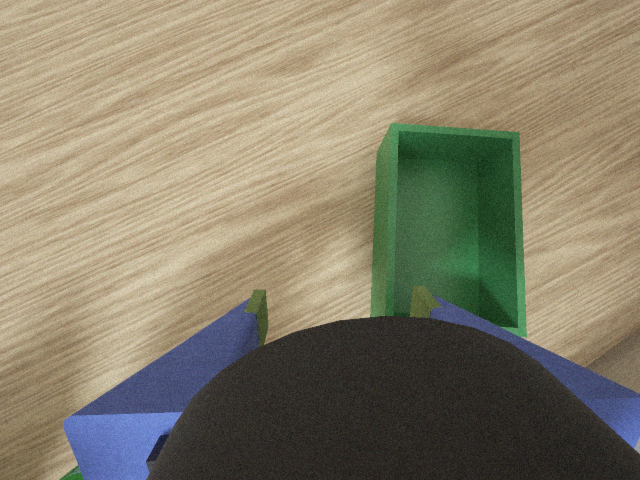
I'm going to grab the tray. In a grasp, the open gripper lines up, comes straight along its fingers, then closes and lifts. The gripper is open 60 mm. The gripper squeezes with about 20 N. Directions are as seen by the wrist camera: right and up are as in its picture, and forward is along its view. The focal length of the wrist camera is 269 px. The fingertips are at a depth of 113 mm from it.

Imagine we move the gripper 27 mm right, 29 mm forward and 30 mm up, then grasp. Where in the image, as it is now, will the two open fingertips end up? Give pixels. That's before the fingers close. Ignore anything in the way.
(329, 236) and (442, 234)

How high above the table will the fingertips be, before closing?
25 mm

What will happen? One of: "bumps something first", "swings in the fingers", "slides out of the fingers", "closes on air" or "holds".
holds

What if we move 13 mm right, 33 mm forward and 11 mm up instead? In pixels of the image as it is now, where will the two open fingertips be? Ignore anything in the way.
(303, 272) and (414, 270)

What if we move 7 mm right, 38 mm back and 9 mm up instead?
(266, 310) and (481, 305)

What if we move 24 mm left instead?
(209, 308) and (353, 304)
